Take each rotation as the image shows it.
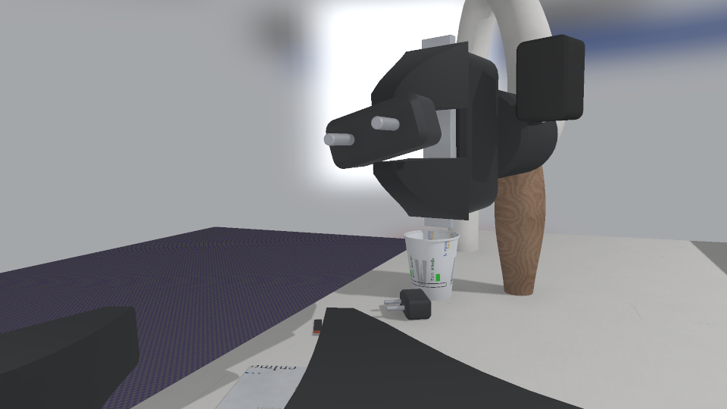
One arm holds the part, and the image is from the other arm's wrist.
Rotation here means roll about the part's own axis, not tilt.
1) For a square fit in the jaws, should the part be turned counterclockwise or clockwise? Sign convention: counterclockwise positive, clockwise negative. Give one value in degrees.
-15
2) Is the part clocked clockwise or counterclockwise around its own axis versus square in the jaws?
Counterclockwise
